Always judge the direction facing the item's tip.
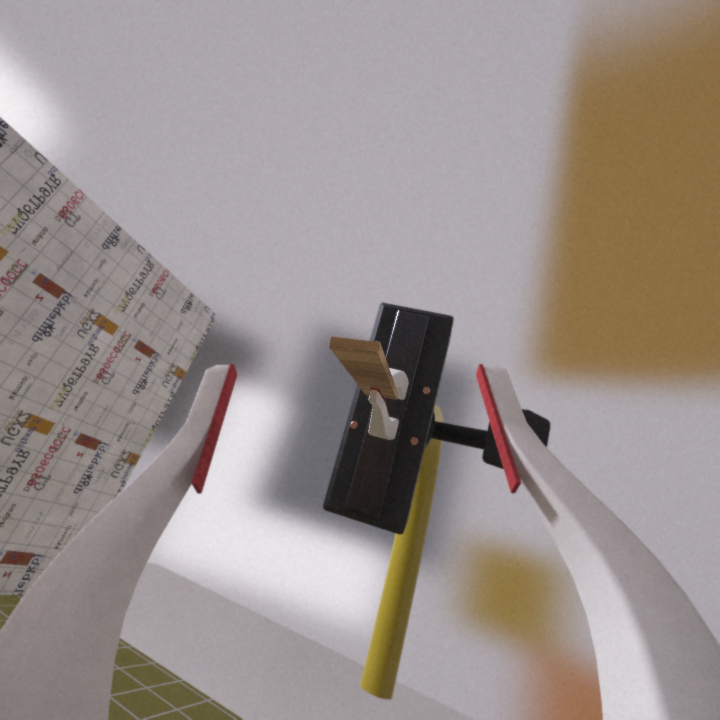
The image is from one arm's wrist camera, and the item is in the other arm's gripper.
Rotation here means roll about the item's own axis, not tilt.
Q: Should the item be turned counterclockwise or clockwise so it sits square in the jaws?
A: Clockwise
